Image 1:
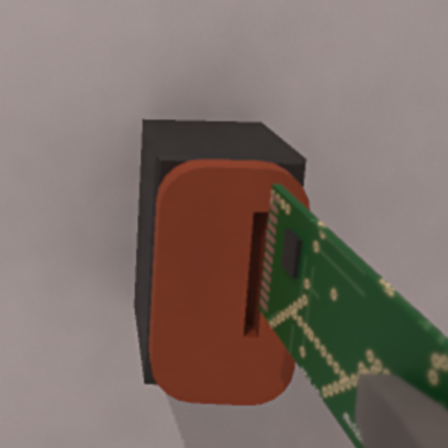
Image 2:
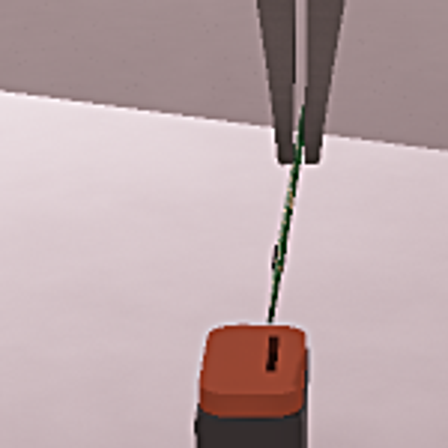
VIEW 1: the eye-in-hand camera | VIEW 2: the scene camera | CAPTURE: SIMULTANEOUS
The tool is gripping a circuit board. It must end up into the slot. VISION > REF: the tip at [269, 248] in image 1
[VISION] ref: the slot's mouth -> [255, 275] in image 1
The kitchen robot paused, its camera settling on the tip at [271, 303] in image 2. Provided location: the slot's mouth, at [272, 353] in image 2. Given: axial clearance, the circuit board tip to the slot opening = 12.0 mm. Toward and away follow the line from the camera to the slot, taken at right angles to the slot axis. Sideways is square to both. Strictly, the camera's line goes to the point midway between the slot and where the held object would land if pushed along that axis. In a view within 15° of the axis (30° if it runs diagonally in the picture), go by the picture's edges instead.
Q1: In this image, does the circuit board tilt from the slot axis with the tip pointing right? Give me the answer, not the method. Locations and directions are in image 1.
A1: No

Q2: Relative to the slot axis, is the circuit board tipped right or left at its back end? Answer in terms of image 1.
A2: Right

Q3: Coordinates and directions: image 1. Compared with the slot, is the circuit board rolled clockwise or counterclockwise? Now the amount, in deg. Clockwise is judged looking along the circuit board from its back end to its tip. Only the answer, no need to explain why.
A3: Counterclockwise, 1 deg

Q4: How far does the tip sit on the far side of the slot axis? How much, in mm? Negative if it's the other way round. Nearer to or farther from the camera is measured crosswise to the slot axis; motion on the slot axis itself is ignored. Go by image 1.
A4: -9.1

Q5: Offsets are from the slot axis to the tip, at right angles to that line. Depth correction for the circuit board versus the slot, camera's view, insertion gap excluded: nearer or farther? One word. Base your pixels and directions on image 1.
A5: farther

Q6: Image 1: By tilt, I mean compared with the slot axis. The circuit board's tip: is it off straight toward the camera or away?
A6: Toward, by 10°.

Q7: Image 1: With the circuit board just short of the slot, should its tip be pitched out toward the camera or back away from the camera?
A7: Back away from the camera
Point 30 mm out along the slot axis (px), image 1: [293, 341]
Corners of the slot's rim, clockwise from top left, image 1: [253, 211], [269, 212], [258, 337], [243, 336]
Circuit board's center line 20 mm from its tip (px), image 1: [313, 300]
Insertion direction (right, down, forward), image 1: [0.07, -0.23, 0.97]
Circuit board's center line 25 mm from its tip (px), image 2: [284, 227]
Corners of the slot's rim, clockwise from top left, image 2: [269, 336], [279, 336], [275, 372], [264, 372]
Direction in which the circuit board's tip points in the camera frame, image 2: [-0.10, 0.77, 0.63]
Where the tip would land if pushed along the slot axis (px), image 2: [271, 340]
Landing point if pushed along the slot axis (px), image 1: [255, 228]

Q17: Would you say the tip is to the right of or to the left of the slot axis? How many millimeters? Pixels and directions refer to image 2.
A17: Left, 0.4 mm
